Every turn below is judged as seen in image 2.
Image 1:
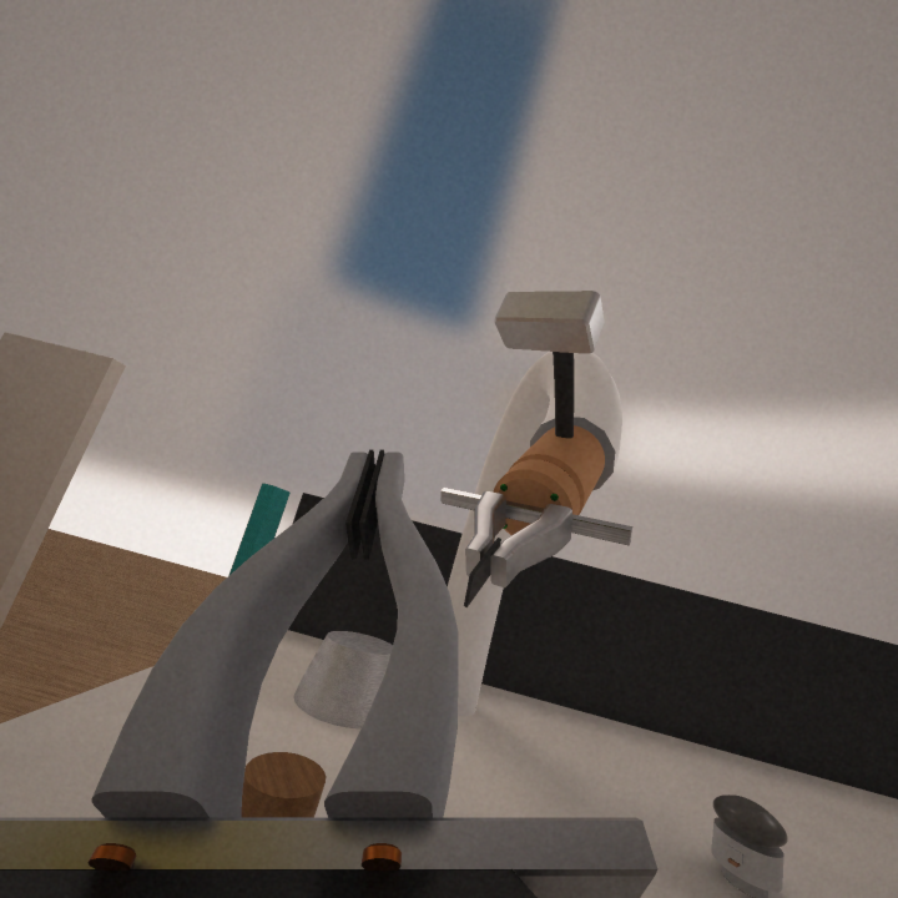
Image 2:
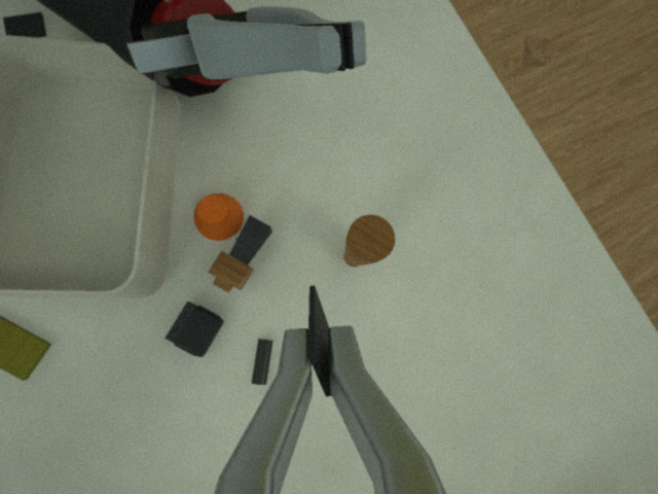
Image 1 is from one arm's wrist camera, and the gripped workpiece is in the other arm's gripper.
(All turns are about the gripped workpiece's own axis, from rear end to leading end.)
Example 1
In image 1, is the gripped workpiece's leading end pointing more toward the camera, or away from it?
Toward
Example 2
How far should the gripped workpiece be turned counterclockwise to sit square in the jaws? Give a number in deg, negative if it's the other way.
-13
